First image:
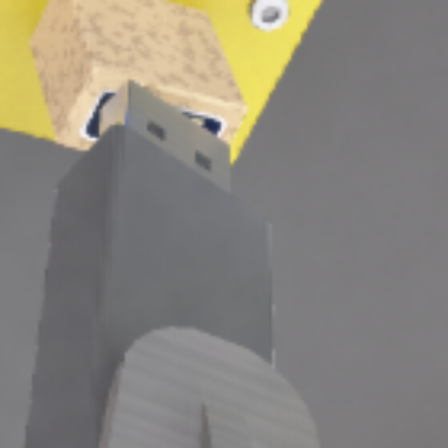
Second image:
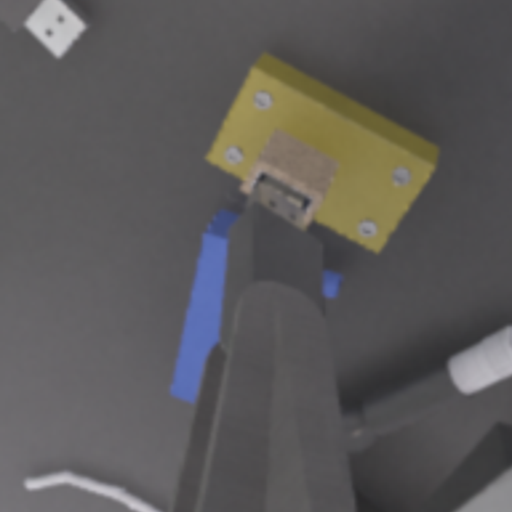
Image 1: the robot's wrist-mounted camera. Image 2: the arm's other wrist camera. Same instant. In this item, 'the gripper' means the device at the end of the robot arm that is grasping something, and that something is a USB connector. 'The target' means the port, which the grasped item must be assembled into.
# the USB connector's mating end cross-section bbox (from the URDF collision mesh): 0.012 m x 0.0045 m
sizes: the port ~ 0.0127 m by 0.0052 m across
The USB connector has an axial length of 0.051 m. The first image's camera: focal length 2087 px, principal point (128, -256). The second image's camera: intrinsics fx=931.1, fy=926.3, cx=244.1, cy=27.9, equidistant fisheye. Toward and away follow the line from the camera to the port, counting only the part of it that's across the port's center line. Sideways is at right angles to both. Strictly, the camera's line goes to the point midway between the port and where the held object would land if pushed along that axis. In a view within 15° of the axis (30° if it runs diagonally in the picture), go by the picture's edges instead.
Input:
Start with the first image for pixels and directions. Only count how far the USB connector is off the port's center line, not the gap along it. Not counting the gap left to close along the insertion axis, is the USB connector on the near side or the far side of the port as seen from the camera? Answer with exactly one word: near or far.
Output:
near
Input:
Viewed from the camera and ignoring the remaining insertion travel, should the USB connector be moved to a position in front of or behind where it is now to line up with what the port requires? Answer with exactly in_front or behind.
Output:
behind
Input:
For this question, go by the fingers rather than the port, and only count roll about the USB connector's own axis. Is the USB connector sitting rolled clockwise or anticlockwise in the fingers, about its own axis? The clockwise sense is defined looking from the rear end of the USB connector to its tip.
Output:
Clockwise
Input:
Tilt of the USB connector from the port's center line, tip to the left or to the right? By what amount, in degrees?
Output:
12° right
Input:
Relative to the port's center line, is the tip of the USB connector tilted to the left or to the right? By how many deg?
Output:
12° right
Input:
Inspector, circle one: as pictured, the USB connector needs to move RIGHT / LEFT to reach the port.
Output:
Left
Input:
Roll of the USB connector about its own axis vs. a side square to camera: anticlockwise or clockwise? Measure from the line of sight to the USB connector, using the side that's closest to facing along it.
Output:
Clockwise
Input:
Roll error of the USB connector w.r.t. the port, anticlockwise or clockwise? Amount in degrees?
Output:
13° clockwise
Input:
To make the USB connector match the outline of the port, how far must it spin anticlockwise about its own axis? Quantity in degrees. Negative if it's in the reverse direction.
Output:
13
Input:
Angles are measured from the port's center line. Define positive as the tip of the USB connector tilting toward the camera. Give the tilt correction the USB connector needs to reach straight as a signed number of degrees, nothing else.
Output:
8
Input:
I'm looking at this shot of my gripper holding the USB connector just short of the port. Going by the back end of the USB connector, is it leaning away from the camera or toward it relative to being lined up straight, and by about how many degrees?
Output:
Toward the camera, 8°
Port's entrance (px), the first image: (153, 127)
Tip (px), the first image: (166, 126)
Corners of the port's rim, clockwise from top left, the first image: (104, 90), (224, 121), (201, 163), (81, 134)
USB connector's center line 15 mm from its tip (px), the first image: (162, 224)
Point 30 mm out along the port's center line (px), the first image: (231, 352)
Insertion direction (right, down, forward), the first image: [-0.20, -0.45, 0.87]
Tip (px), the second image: (276, 202)
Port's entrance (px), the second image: (281, 193)
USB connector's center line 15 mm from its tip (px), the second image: (275, 244)
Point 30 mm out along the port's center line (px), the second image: (242, 269)
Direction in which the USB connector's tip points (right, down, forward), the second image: [0.04, -0.39, 0.92]
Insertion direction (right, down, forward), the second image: [0.28, -0.32, 0.91]
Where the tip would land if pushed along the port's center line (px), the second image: (278, 198)
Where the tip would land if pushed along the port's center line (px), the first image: (162, 115)
